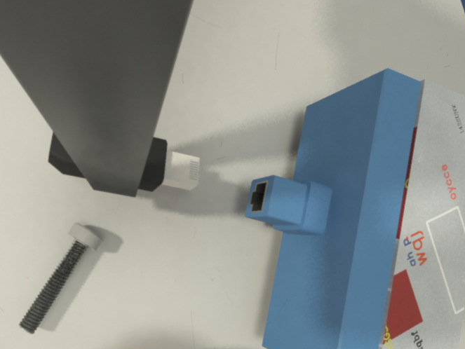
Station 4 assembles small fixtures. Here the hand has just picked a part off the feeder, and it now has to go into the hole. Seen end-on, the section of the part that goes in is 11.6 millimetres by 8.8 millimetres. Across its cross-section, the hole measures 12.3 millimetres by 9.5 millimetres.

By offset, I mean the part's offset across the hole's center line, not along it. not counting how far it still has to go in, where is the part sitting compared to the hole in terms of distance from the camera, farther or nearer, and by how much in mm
nearer, 3.7 mm
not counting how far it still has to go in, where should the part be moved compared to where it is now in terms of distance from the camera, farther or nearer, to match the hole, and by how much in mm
farther, 3.7 mm
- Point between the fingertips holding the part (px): (121,162)
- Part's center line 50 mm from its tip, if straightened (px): (71,139)
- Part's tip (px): (195,174)
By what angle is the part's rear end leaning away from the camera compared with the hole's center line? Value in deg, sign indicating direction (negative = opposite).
-1
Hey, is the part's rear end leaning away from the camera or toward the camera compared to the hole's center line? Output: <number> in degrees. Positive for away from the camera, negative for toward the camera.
-1
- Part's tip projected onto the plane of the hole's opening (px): (265,194)
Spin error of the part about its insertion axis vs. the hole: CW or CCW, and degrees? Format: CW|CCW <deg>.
CCW 10
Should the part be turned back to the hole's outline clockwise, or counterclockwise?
clockwise
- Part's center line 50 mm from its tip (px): (70,147)
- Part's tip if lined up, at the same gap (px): (191,177)
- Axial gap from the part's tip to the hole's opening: 32.2 mm
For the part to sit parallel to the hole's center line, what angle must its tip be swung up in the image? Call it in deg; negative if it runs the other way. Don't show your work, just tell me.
-3
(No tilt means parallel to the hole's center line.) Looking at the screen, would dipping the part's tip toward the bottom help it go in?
Yes
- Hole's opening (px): (259,197)
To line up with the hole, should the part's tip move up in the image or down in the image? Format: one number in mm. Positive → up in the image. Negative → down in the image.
-1.8
